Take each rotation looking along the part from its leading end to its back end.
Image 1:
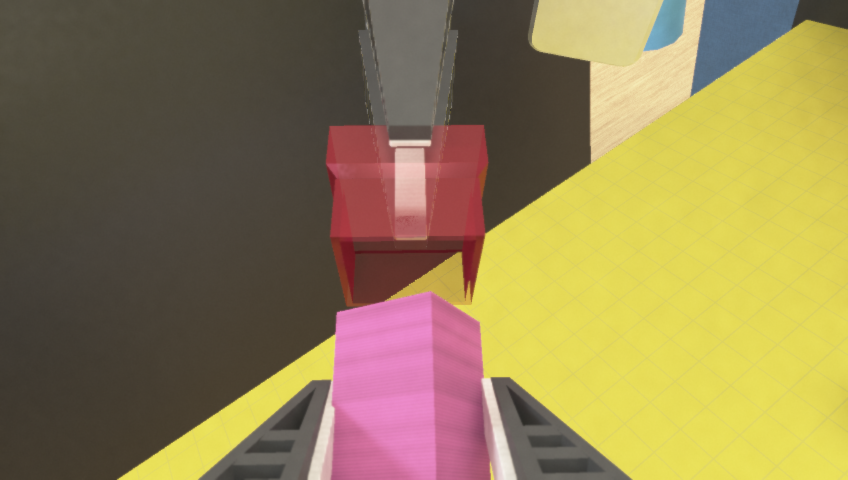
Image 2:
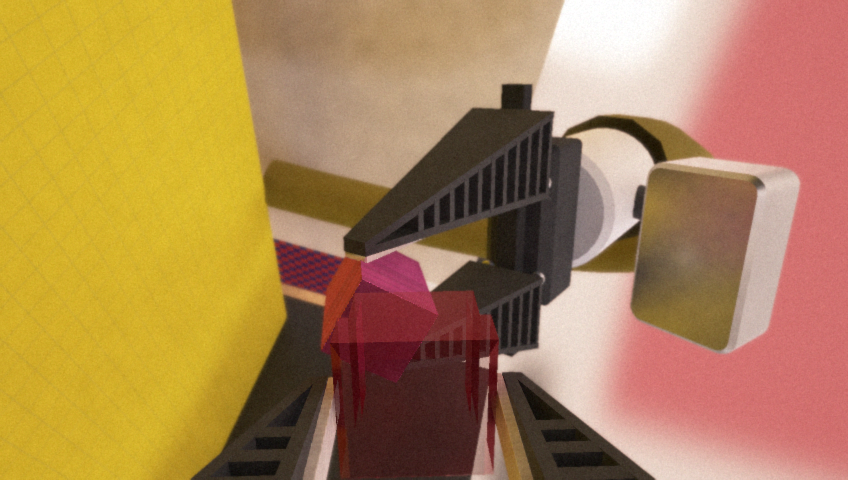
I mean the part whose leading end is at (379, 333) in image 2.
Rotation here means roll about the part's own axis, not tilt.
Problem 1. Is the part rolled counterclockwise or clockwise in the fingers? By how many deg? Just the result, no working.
31° clockwise
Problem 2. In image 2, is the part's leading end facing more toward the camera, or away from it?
Toward
